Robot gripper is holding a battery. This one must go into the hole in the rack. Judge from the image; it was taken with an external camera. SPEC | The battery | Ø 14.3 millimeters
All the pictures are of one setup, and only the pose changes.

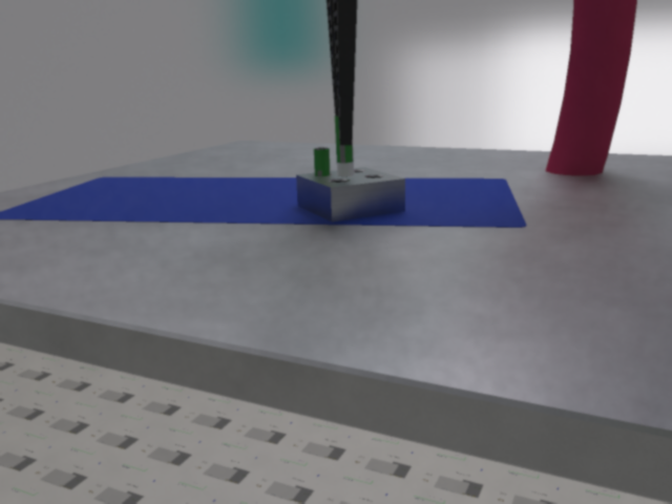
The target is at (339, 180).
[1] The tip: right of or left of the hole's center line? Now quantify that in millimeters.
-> 5.5 mm right
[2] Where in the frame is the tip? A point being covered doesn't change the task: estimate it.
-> (345, 175)
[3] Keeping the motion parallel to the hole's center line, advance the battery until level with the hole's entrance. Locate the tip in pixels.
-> (345, 180)

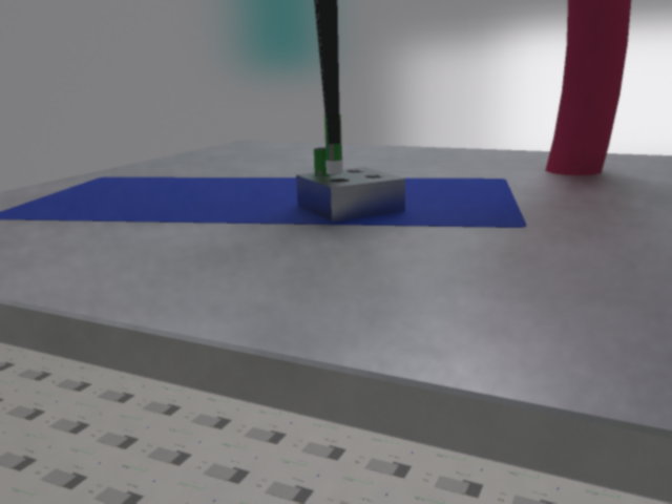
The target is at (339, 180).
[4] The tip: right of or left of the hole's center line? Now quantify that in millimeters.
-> 3.7 mm left
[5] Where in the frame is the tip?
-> (334, 173)
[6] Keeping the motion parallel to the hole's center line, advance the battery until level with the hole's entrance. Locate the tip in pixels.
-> (334, 178)

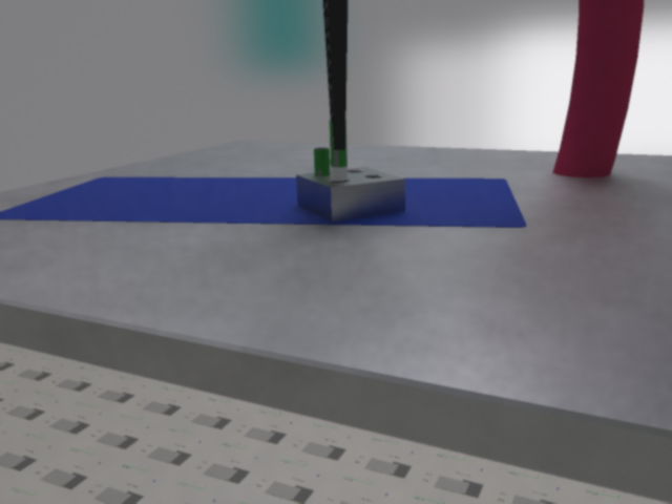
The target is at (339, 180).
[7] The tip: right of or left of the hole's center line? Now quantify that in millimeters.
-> 0.0 mm
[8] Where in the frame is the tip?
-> (339, 179)
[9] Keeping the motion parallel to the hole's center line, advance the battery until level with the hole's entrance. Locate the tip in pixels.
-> (339, 180)

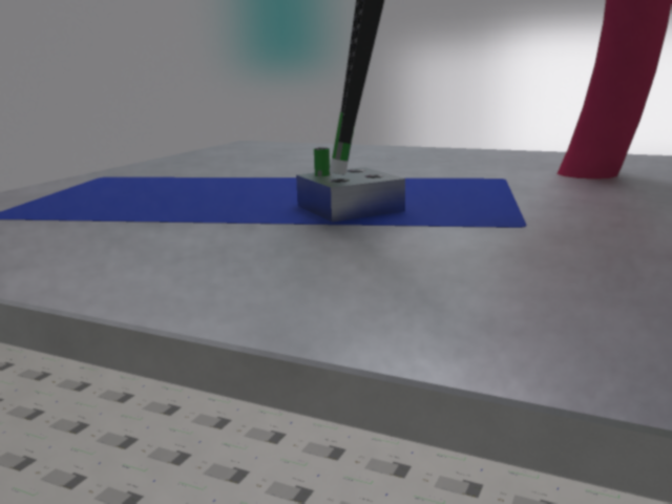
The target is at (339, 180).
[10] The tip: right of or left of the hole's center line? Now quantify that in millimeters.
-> 1.3 mm left
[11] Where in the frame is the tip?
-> (337, 172)
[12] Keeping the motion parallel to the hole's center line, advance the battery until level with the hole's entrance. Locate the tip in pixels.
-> (337, 180)

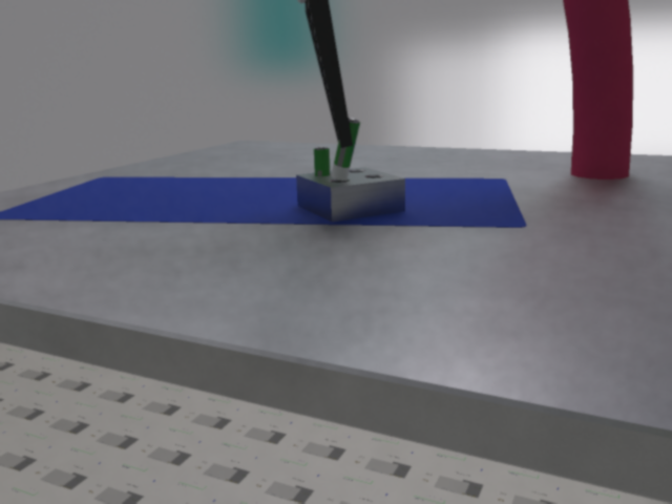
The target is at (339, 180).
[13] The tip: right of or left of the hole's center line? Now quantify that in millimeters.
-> 0.2 mm left
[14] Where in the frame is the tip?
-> (339, 177)
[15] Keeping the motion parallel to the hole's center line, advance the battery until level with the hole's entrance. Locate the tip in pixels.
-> (339, 180)

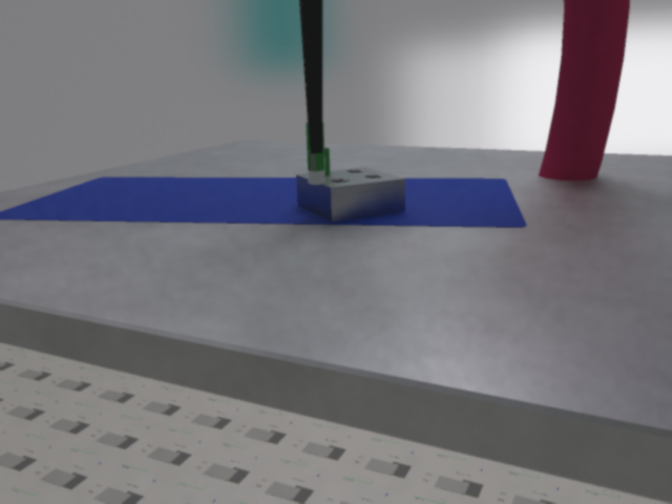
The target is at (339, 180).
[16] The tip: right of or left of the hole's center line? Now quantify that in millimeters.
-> 19.0 mm left
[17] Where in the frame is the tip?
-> (316, 182)
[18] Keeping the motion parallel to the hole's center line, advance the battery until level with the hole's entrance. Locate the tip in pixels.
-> (316, 183)

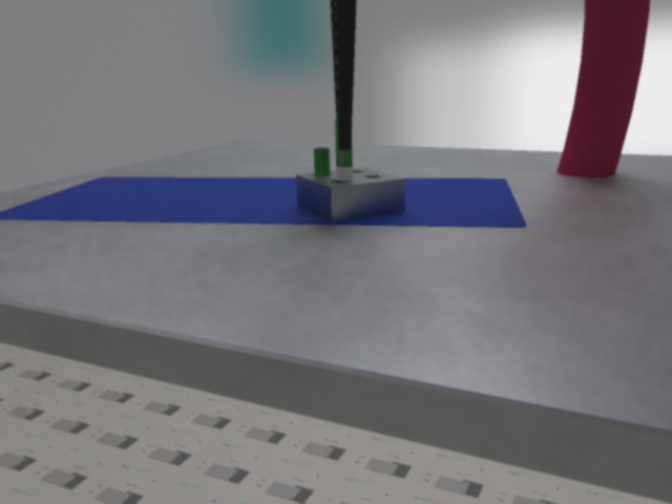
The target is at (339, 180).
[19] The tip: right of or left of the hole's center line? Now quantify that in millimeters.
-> 4.6 mm right
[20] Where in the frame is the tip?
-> (344, 179)
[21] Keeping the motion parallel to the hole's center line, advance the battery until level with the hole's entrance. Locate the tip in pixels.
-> (344, 180)

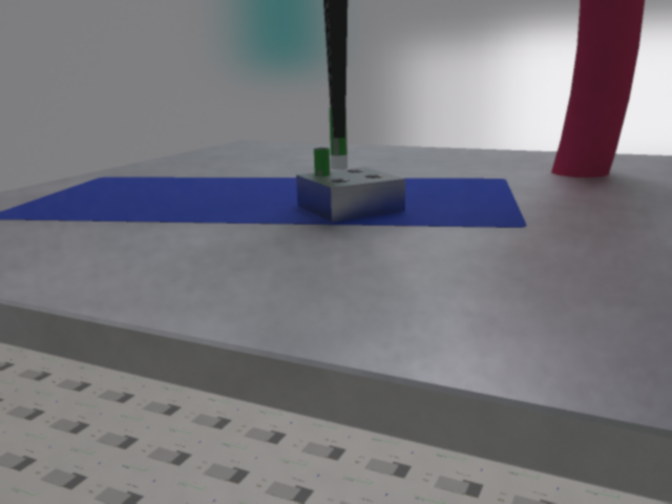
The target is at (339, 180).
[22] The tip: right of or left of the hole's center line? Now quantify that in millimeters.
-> 0.2 mm right
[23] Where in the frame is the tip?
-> (339, 168)
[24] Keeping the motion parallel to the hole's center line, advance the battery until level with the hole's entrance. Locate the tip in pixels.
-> (339, 180)
